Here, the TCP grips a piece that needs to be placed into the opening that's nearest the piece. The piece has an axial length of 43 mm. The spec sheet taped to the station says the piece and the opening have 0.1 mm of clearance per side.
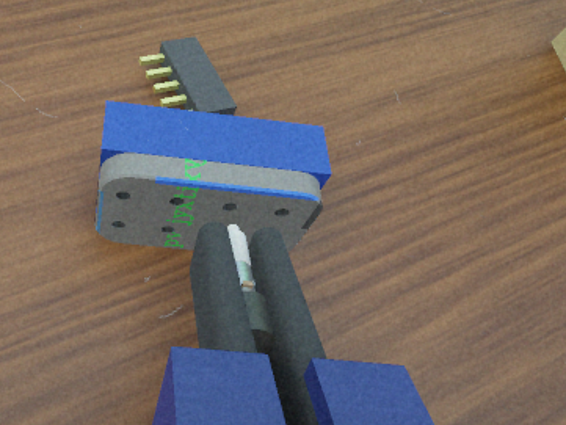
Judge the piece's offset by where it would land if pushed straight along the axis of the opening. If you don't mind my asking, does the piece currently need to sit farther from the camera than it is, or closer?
farther
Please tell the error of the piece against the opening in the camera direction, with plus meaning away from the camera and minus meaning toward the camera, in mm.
-1.3 mm
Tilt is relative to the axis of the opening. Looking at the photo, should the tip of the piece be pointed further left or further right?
It should be pointed further right.
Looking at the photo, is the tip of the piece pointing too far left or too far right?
It's pointing too far left.
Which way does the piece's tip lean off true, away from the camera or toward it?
Away
